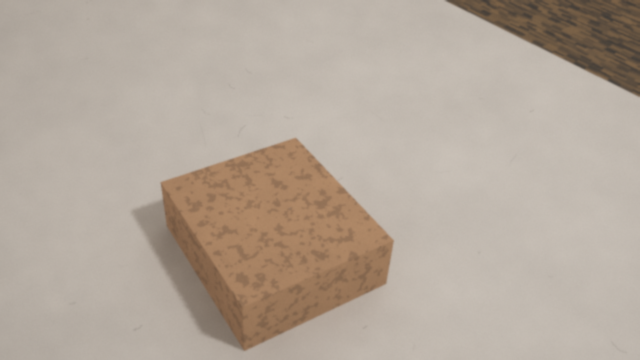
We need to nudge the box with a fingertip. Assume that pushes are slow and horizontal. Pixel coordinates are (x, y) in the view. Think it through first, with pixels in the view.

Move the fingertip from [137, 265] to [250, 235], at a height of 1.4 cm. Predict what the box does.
Center of mass: [272, 232]
The line of the push goes through the center of mass.
That leaves almost no lever to turn it.
Answer: It slides along with almost no turn.
